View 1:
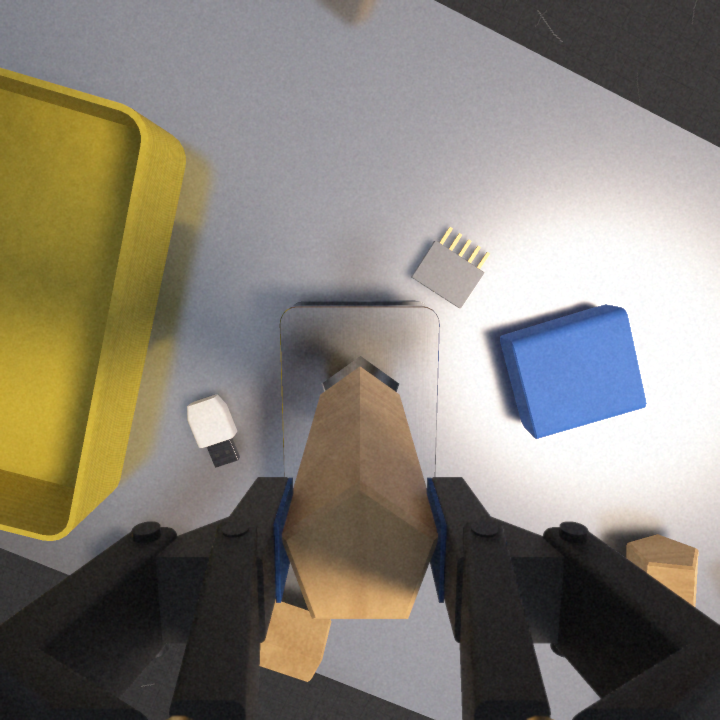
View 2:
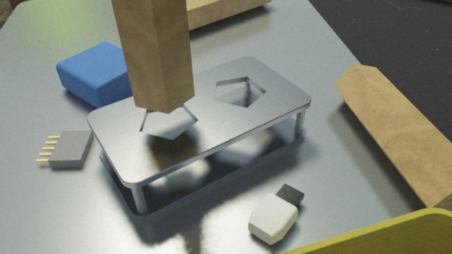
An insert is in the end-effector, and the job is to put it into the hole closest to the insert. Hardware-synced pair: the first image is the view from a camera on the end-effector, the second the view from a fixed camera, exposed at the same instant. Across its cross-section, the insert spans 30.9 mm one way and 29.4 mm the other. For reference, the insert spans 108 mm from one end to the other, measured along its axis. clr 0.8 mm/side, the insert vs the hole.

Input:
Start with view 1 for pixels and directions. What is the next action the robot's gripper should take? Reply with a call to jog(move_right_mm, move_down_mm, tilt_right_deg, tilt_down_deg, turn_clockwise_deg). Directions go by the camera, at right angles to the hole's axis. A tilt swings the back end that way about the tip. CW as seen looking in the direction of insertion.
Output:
jog(0.2, 0.0, 0, 0, 0)
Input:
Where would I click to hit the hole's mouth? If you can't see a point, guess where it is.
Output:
(360, 396)
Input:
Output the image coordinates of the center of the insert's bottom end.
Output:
(360, 406)
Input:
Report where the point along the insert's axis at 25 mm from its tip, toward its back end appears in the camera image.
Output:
(360, 426)
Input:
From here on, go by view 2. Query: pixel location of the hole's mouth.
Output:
(168, 119)
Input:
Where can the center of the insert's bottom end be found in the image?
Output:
(164, 97)
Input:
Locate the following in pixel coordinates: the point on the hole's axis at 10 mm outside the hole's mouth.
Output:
(165, 105)
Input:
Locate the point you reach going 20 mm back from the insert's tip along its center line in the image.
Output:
(159, 64)
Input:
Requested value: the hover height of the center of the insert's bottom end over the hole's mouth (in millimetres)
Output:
15.5 mm
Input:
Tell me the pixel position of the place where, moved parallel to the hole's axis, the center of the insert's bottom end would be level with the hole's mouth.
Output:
(168, 119)
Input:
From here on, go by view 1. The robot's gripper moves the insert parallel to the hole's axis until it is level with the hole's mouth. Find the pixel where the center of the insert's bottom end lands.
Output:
(360, 395)
